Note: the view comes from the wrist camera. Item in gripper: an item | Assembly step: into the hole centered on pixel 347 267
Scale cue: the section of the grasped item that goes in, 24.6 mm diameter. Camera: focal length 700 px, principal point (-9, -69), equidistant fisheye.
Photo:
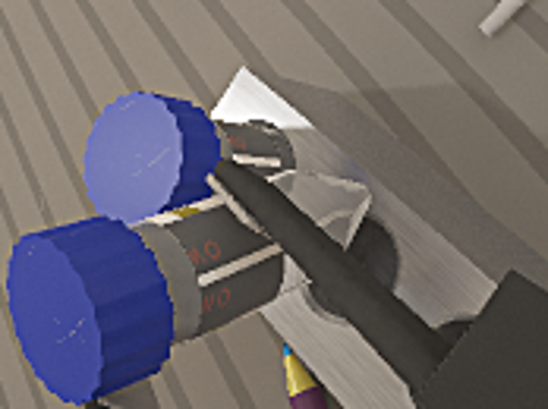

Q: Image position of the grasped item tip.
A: (360, 195)
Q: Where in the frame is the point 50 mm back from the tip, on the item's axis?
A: (208, 264)
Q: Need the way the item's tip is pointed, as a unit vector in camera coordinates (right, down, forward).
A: [0.90, -0.02, 0.44]
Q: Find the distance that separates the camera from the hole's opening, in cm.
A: 17.9 cm
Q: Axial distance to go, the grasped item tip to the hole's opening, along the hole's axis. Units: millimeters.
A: 3 mm
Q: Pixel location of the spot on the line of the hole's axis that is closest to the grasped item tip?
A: (342, 268)
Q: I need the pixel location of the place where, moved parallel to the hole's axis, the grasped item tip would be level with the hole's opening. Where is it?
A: (365, 196)
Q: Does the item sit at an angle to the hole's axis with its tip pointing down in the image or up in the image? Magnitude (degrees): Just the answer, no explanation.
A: Up, 15.5 degrees
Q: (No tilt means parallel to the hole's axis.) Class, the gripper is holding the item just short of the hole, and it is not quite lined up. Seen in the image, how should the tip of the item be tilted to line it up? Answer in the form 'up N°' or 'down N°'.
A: down 15.5°
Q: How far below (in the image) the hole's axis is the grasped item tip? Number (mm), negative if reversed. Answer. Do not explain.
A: -17
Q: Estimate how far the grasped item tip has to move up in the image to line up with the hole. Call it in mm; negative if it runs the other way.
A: -17
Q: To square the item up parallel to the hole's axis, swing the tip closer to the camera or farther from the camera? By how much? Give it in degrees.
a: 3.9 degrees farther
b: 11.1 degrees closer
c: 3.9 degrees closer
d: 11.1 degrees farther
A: d
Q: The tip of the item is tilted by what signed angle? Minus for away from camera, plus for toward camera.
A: +11.1°
